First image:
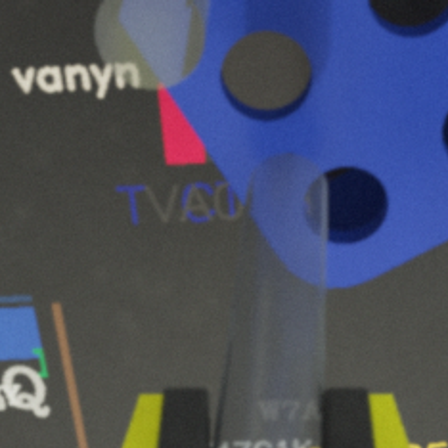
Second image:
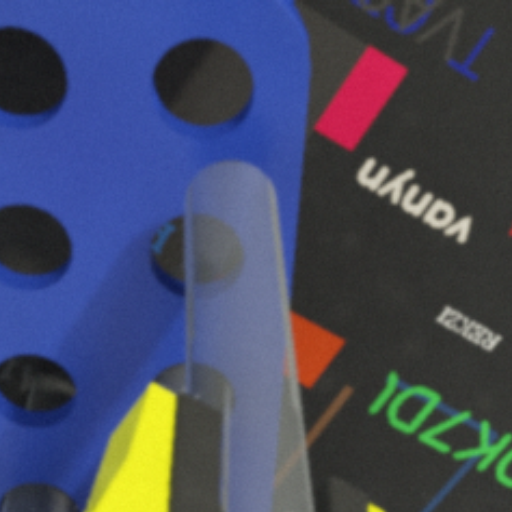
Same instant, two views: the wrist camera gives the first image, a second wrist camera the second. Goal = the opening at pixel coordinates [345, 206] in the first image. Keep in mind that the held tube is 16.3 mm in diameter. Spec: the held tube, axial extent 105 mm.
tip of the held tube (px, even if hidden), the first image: (287, 188)
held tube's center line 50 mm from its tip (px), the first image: (277, 322)
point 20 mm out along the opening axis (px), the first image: (350, 251)
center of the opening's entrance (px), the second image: (202, 89)
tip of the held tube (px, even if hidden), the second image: (230, 200)
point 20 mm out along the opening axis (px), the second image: (199, 135)
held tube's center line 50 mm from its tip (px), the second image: (240, 356)
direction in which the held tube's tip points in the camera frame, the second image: [-0.04, -0.65, 0.76]
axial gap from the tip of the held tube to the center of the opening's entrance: 12 mm
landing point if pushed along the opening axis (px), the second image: (231, 171)
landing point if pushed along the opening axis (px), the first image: (286, 163)
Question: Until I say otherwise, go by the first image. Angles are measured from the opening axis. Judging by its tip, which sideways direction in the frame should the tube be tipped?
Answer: Left
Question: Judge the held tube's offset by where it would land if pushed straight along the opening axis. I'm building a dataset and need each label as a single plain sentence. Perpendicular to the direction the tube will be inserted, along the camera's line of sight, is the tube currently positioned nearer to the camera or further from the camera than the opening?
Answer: It is positioned nearer to the camera.
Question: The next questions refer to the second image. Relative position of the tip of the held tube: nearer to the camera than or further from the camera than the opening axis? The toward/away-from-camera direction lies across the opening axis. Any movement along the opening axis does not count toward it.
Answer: further
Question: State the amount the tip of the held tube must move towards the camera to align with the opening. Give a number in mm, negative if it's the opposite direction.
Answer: 15
